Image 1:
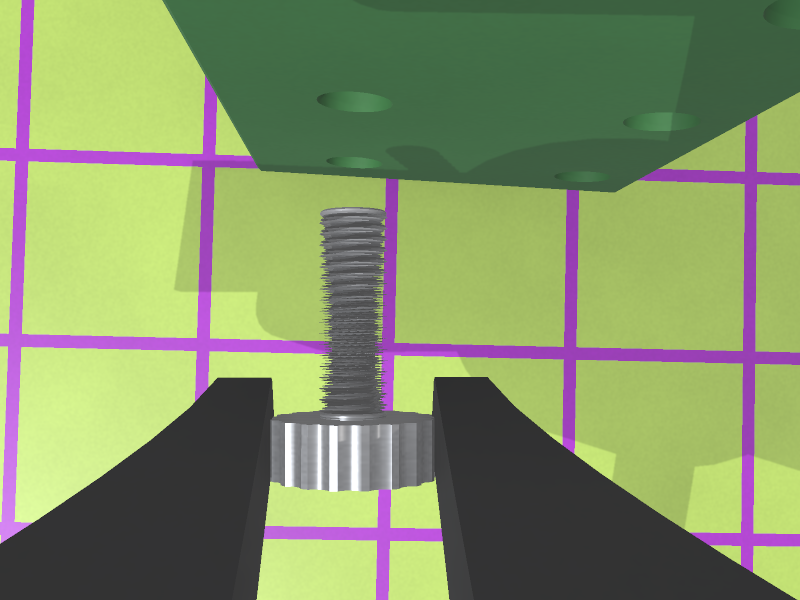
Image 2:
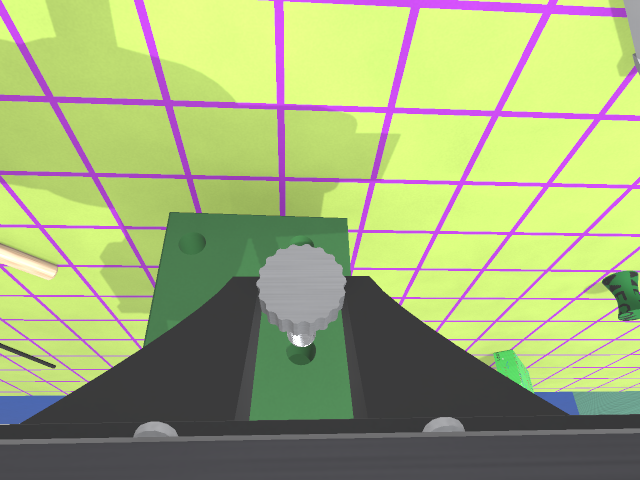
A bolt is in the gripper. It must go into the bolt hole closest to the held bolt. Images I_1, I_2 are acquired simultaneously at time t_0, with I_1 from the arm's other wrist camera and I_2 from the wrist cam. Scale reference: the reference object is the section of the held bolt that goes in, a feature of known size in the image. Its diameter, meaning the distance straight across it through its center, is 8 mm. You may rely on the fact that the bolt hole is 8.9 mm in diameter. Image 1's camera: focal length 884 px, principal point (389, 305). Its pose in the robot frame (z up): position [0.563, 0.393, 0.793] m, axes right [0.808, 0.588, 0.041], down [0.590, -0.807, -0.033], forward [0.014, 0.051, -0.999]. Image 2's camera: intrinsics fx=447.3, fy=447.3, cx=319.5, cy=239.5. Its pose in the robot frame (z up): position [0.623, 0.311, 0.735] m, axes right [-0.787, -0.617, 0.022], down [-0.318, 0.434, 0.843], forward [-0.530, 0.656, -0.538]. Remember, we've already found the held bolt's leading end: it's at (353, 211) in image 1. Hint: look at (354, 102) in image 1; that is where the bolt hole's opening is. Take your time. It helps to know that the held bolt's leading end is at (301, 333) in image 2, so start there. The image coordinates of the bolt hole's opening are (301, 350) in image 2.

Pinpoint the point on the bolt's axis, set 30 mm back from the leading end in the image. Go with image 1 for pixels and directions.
(353, 471)

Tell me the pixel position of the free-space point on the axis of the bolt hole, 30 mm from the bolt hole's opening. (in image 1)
(340, 361)

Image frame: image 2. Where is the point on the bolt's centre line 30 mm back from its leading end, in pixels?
(301, 282)

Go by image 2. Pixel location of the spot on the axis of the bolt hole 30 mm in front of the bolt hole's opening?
(308, 308)

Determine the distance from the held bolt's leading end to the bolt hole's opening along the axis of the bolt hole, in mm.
12.6 mm

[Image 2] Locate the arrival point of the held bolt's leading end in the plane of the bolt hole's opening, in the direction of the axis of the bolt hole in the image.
(299, 349)

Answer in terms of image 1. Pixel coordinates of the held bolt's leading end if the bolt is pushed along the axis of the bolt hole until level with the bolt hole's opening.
(359, 103)

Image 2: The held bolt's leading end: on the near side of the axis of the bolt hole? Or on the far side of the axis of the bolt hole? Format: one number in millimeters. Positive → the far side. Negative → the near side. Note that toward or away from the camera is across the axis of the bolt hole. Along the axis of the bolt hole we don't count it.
0.3

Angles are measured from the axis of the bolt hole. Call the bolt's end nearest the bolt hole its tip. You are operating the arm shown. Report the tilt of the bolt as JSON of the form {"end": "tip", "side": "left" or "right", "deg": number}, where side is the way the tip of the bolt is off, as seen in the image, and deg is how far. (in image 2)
{"end": "tip", "side": "right", "deg": 3}

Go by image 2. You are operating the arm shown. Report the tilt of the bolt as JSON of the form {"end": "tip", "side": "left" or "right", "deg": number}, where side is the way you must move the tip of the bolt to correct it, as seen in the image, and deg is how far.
{"end": "tip", "side": "left", "deg": 3}

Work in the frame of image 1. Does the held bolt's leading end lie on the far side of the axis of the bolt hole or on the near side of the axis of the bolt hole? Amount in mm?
far side, 0.4 mm

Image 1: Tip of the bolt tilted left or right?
Left
